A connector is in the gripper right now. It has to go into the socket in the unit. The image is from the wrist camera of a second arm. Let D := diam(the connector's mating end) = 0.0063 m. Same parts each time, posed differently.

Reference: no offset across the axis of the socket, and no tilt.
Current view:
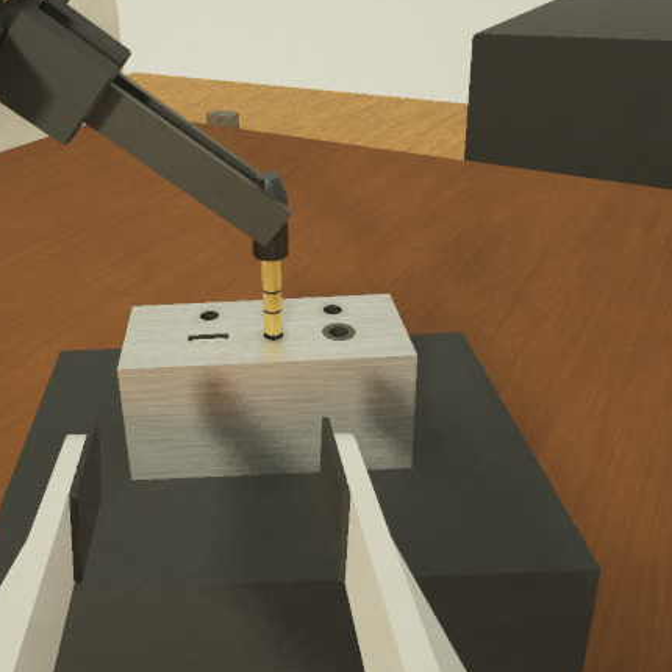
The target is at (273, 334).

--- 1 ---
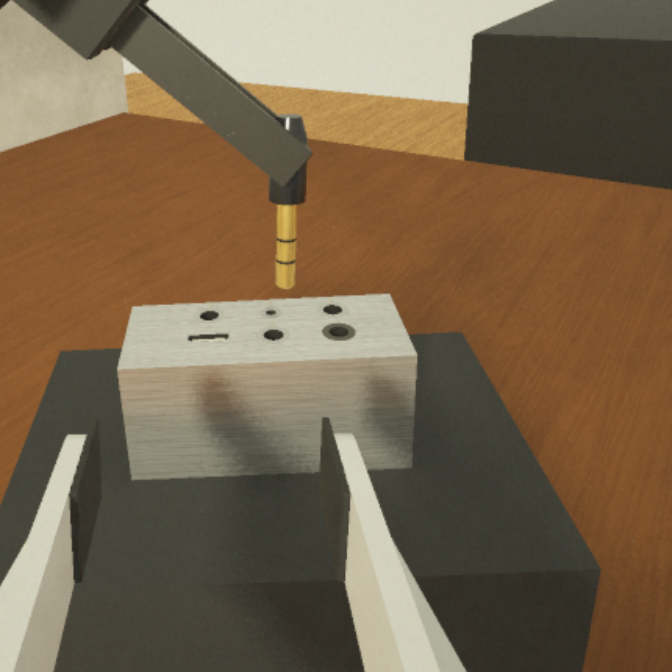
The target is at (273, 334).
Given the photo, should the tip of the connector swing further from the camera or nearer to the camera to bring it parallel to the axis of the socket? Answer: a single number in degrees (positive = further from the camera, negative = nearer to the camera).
4
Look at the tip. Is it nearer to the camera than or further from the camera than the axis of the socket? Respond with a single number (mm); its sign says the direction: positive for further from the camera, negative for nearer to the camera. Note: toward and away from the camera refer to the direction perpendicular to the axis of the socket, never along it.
-0.8
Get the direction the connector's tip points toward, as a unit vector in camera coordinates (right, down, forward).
[0.00, 0.95, 0.30]

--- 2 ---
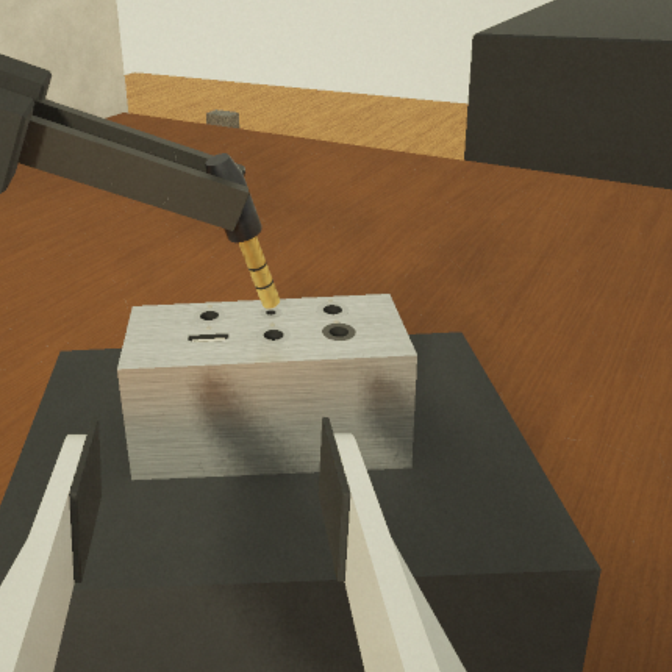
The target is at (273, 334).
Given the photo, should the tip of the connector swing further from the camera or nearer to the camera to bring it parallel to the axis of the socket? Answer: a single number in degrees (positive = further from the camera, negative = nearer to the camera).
-7
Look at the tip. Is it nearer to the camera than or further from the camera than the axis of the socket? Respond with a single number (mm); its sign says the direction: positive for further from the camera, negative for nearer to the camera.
2.4
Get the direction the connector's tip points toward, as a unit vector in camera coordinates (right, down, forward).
[0.32, 0.84, 0.43]

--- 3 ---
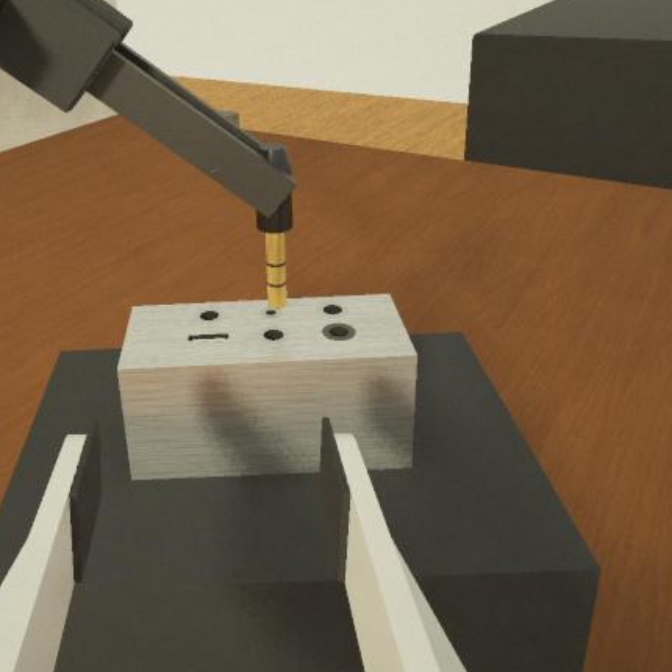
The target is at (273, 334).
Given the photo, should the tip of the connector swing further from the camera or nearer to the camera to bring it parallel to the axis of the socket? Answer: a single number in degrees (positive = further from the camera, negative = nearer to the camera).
-1
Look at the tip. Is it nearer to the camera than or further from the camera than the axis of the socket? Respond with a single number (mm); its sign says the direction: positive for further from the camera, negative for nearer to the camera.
1.9
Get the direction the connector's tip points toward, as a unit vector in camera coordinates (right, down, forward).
[0.06, 0.92, 0.38]

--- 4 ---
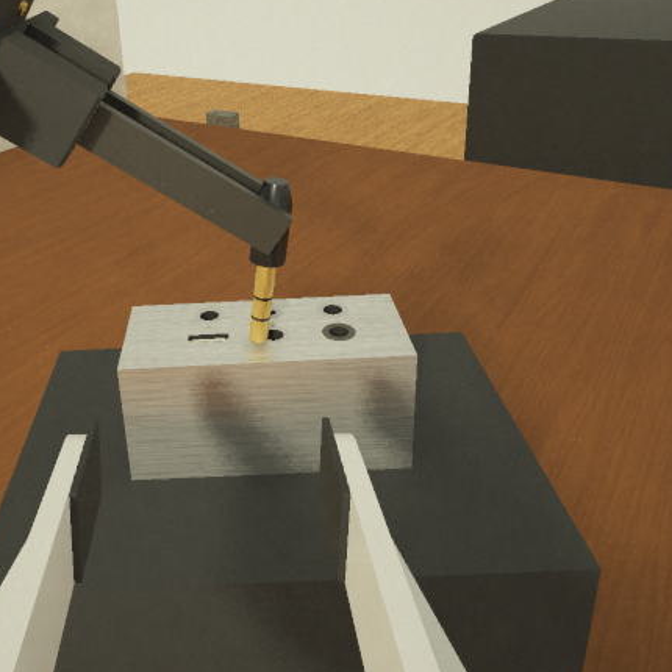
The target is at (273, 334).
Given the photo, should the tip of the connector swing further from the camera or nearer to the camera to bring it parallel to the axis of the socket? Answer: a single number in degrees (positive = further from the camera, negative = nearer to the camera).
1
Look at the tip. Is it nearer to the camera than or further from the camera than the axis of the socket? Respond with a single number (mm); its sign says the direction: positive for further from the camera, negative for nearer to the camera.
-3.8
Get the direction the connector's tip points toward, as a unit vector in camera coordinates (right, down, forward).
[-0.09, 0.94, 0.34]

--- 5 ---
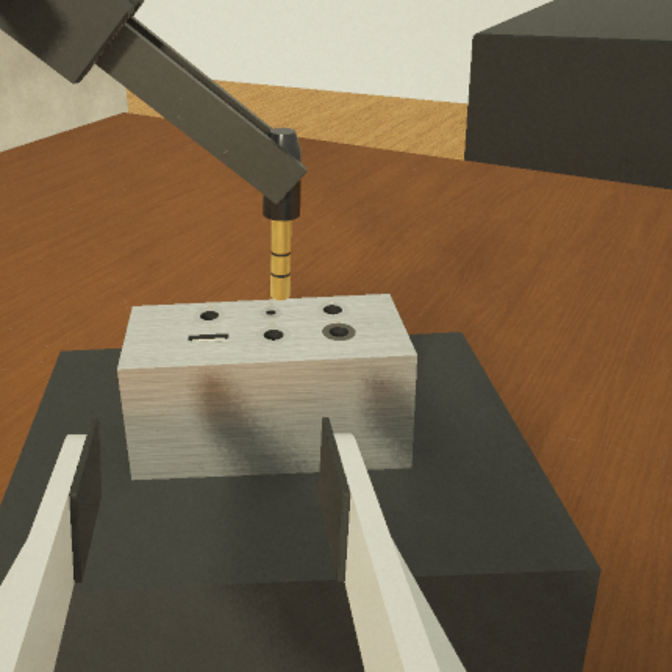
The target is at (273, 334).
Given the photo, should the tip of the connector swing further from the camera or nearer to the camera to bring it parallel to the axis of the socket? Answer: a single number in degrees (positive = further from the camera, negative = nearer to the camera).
0
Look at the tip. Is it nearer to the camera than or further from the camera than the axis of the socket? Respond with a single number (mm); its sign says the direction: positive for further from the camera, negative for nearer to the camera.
-3.0
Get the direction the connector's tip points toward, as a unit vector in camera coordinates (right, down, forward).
[0.01, 0.93, 0.36]

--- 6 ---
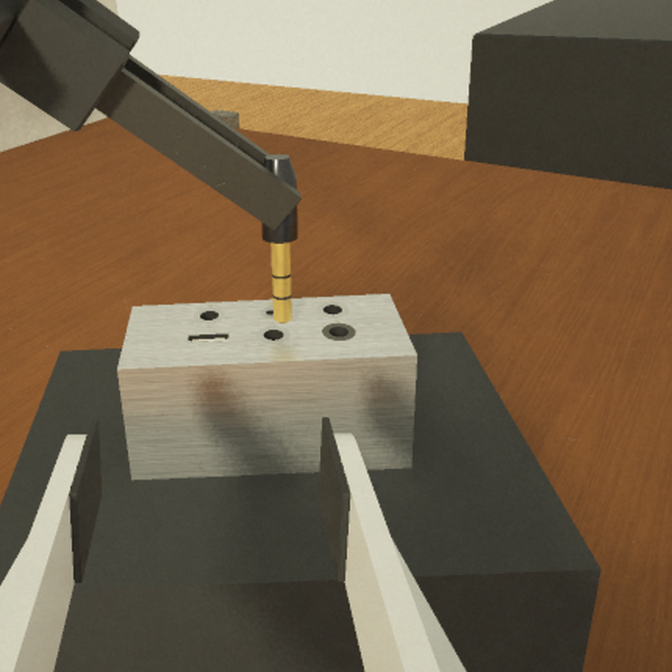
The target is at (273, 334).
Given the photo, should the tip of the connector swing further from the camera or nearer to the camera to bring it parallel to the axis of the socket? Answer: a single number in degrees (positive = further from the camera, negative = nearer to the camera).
4
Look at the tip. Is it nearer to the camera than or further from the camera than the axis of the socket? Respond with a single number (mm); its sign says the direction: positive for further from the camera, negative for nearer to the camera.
0.0
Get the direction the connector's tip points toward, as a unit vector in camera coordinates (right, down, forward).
[0.06, 0.96, 0.29]

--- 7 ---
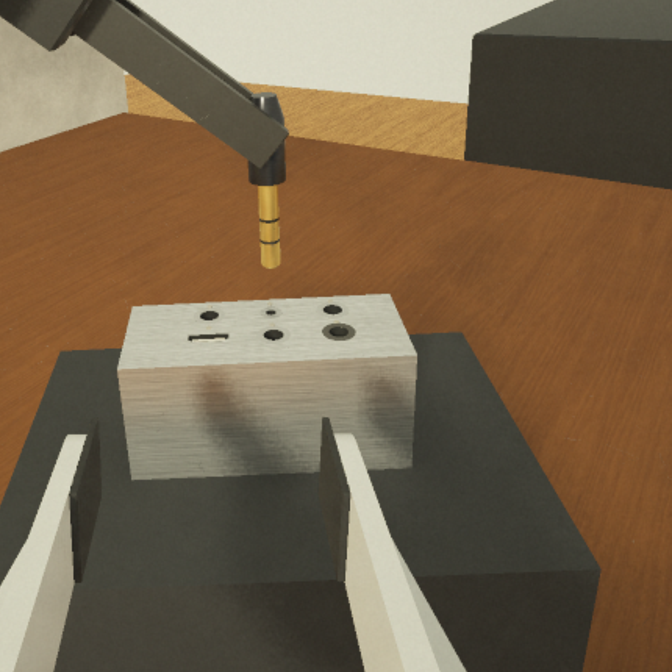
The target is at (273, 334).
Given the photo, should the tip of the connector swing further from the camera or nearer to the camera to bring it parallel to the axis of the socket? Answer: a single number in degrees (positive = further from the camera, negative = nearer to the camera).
0
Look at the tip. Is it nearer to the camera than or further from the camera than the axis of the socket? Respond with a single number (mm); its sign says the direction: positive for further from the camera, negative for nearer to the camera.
0.1
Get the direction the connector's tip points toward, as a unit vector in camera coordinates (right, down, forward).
[0.06, 0.93, 0.36]
